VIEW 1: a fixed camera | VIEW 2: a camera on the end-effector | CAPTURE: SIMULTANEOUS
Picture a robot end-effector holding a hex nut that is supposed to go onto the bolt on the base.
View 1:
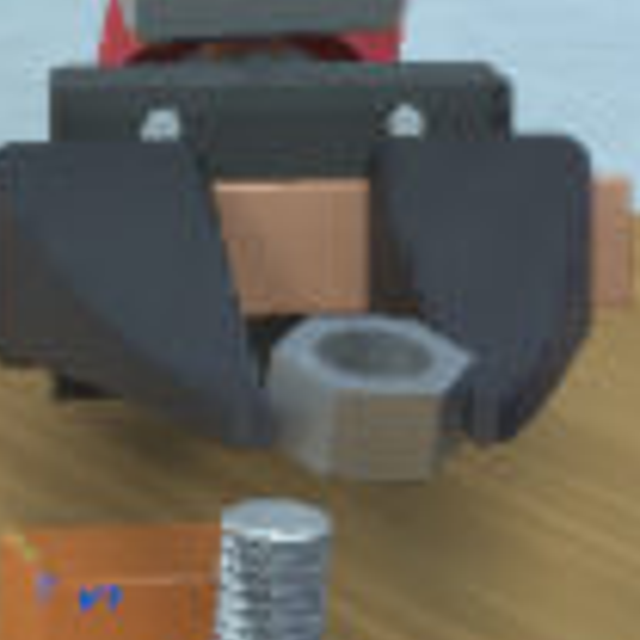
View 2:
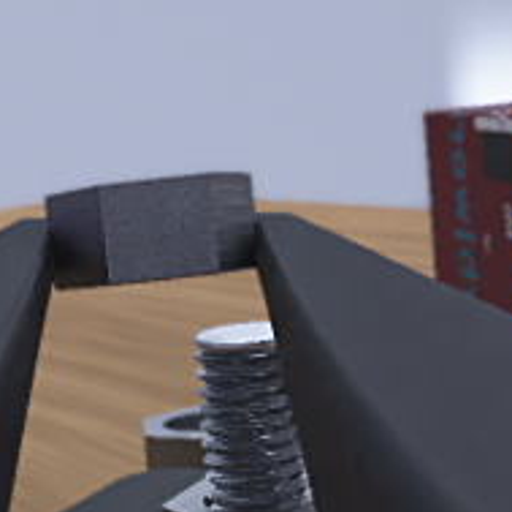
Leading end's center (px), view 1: (363, 442)
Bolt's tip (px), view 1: (278, 517)
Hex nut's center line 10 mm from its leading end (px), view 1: (373, 356)
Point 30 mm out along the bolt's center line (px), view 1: (300, 241)
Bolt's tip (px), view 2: (246, 332)
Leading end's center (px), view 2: (158, 280)
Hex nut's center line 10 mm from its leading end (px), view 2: (147, 185)
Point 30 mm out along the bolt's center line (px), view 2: (220, 55)
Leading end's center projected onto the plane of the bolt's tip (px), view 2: (165, 347)
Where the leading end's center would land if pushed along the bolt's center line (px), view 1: (358, 507)
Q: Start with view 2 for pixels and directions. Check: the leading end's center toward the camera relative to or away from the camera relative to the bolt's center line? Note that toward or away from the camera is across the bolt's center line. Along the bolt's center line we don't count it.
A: Toward
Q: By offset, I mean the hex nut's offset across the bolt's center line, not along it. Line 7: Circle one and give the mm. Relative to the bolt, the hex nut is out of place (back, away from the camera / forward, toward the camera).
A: Forward, toward the camera, 4.4 mm
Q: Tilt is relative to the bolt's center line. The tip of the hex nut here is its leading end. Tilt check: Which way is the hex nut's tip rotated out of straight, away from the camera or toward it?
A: The tip is rotated 8° toward the camera.
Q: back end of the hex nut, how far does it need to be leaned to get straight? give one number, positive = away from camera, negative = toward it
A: -8°
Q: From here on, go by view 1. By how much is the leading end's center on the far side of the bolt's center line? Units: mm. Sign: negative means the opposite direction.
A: 5.1
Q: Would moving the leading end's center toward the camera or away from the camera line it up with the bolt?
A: Toward
